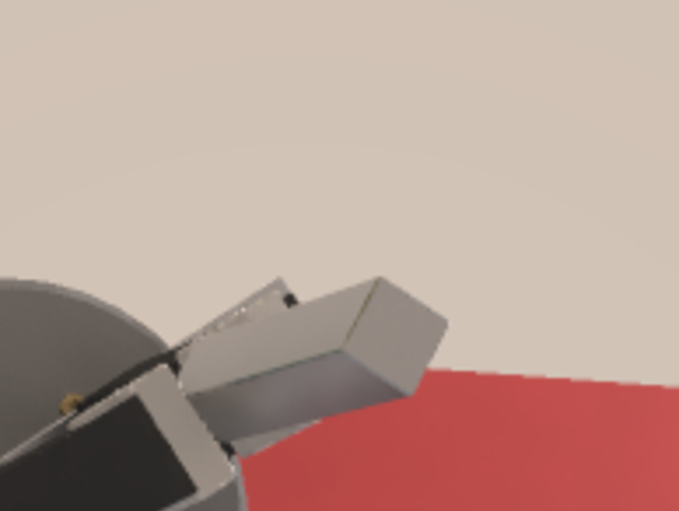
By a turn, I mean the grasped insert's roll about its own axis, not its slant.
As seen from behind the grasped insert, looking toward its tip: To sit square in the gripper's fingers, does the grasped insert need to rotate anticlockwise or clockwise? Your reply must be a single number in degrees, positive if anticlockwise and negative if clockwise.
28
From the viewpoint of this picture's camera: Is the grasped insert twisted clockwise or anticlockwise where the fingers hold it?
Anticlockwise
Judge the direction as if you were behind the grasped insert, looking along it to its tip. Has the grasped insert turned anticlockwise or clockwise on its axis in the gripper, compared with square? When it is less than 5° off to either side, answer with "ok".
Clockwise
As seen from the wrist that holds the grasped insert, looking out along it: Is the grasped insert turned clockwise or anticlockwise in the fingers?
Clockwise
